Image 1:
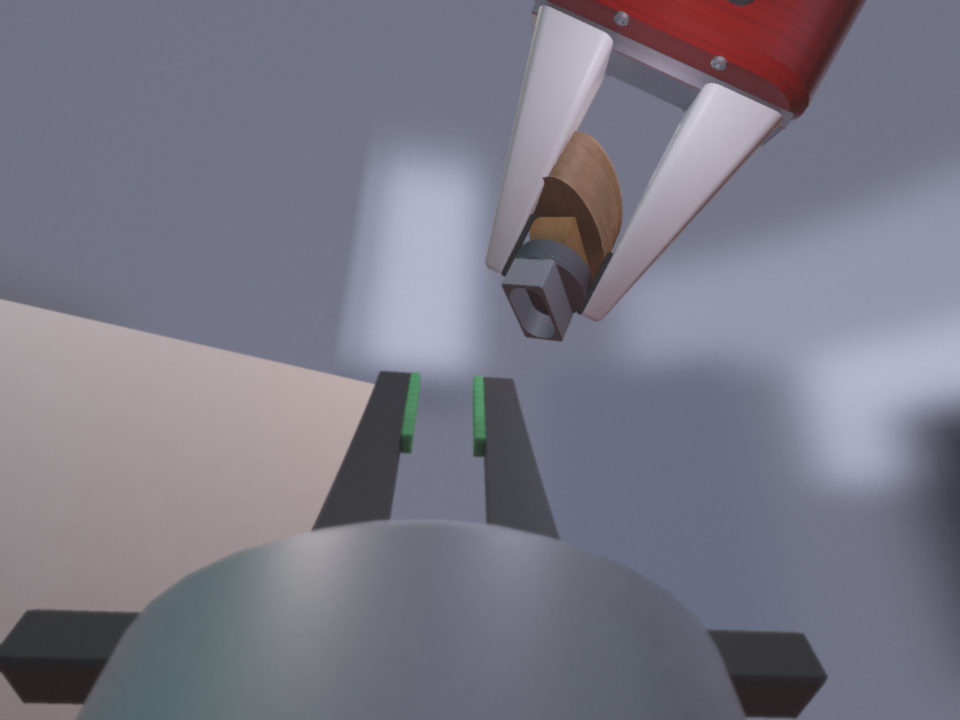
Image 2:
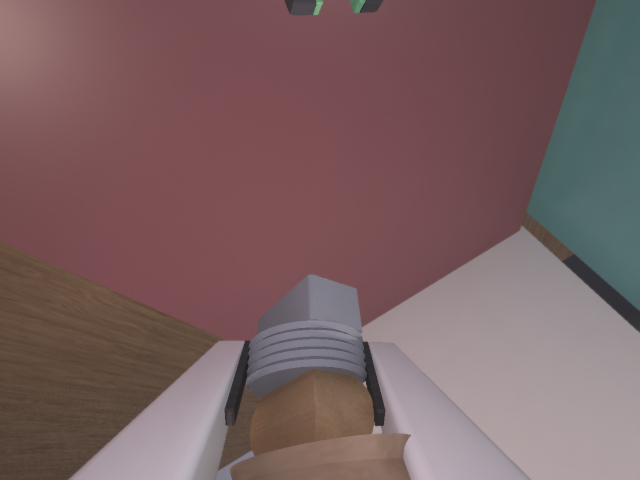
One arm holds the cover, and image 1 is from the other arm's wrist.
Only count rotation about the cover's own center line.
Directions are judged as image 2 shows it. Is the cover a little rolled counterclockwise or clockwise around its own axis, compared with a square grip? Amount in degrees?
Clockwise, 31.8°

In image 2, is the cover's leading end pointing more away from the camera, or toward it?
Away
